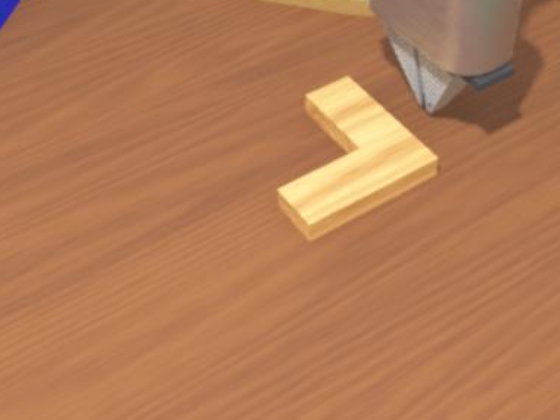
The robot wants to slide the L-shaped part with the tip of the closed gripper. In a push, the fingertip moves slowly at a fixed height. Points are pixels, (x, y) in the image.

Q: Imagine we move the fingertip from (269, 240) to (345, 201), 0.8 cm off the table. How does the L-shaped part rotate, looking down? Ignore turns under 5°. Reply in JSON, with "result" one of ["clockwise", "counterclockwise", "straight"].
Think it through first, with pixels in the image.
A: In the image, it goes mostly right.
The center of mass is at (356, 156).
The push's line passes below the center of mass.
Pushing right, below the center of mass, turns it counterclockwise.
Answer: {"result": "counterclockwise"}
